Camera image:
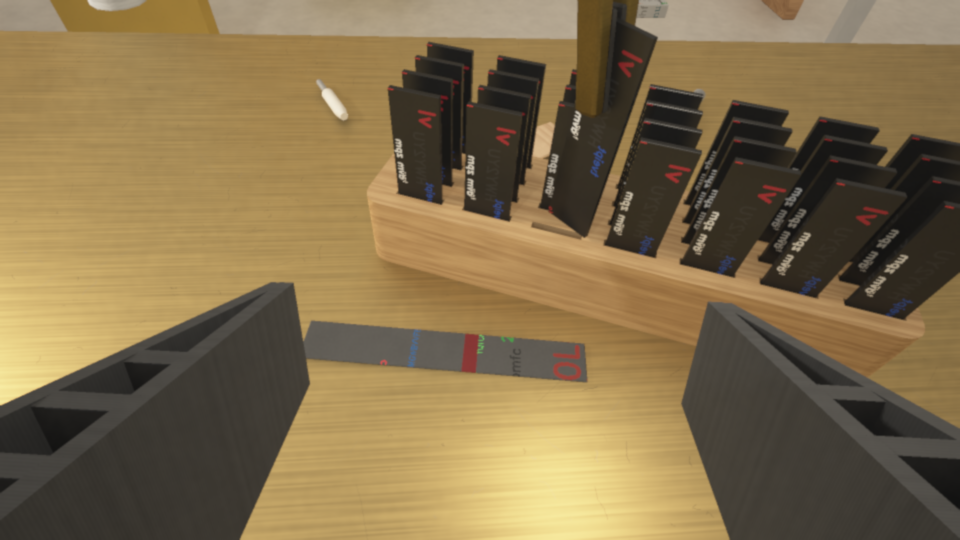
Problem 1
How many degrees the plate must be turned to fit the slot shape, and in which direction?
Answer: 29° counterclockwise
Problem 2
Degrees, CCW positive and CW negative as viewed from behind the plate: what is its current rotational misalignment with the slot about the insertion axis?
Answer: -29°
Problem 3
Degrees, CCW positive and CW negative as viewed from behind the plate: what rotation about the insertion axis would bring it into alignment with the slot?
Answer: 29°
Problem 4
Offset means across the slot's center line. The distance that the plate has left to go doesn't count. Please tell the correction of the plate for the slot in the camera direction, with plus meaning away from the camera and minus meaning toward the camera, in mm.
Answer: -3 mm
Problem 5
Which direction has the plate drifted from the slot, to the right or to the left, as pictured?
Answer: It has drifted to the right.
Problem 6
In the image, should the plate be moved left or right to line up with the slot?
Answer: Left
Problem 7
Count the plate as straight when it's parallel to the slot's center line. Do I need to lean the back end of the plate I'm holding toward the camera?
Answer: No.
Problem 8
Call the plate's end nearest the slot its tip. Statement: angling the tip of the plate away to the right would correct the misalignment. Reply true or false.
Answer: true
